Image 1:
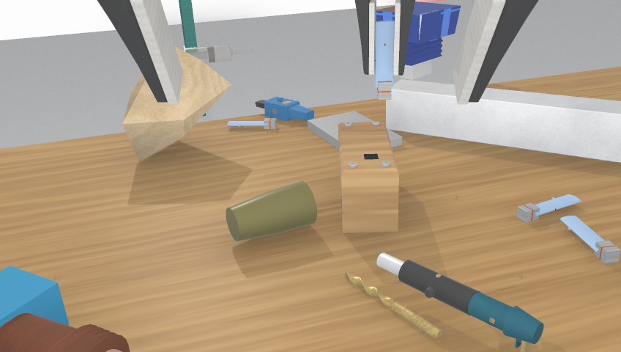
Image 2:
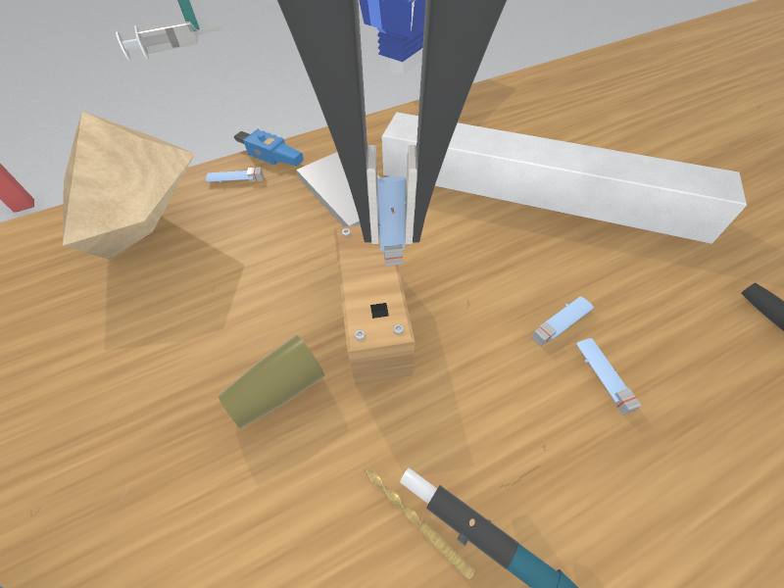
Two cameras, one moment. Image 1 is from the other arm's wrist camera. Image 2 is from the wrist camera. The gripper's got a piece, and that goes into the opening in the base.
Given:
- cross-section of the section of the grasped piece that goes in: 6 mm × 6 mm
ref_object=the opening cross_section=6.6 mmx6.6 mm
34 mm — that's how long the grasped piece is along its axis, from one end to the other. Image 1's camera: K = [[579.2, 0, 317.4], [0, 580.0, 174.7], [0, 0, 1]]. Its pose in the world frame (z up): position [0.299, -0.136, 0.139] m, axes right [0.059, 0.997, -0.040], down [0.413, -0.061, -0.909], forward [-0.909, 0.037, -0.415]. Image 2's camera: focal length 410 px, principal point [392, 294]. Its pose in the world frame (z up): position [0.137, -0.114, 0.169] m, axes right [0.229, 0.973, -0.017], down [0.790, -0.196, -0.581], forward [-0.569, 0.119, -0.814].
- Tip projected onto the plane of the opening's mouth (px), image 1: [383, 154]
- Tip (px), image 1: [384, 97]

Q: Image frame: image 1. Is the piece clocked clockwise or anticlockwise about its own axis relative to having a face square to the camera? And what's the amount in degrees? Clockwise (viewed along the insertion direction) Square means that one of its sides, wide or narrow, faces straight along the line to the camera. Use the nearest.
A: Hard to tell from this view: probably between 8.0° clockwise and 28.0° anticlockwise. A closer look or another angle would help.
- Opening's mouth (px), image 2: [379, 310]
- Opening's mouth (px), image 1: [371, 156]
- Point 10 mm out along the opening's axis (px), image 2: [378, 296]

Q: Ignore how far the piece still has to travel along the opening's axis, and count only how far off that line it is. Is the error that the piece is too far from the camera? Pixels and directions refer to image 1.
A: Yes

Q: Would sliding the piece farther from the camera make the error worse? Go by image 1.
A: Yes
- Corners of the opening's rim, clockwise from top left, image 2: [370, 304], [386, 302], [389, 316], [372, 318]
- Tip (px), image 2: [392, 258]
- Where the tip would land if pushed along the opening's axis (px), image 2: [393, 303]
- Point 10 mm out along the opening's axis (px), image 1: [371, 136]
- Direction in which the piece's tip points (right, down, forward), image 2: [0.02, 0.58, 0.81]

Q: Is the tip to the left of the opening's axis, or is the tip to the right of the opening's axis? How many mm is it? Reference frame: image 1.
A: Right, 6.0 mm
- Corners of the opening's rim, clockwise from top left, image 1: [363, 154], [377, 153], [378, 159], [364, 159]
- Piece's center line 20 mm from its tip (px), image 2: [391, 216]
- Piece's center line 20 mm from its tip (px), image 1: [384, 54]
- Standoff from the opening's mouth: 27.8 mm

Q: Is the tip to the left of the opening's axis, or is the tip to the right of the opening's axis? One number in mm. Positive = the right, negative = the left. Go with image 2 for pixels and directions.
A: 5.9

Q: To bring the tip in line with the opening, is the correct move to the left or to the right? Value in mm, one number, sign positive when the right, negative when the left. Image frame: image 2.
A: -5.9
